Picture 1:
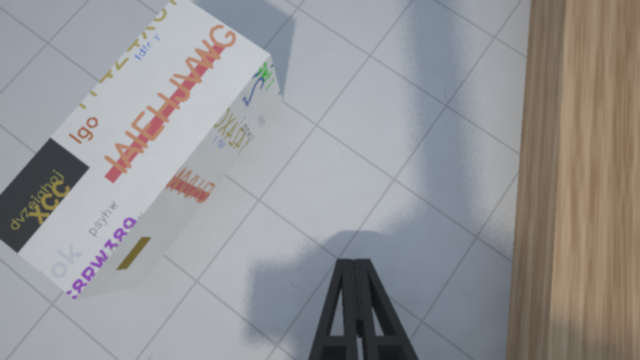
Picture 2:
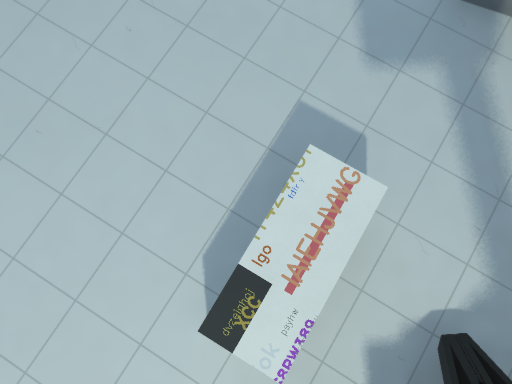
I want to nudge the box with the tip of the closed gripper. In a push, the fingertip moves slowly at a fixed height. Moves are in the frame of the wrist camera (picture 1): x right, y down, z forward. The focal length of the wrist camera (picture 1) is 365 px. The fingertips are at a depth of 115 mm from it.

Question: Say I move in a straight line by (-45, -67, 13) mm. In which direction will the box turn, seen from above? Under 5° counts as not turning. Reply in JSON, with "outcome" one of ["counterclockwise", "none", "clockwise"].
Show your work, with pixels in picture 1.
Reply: The push goes from (352, 267) to (222, 67).
In picture 1, it goes mostly up.
The center of mass is at (156, 150). Projected to the push's height, it's at (168, 156).
The push's line passes right of the center of mass.
Pushing up, right of the center of mass, turns it counterclockwise.
Answer: {"outcome": "counterclockwise"}
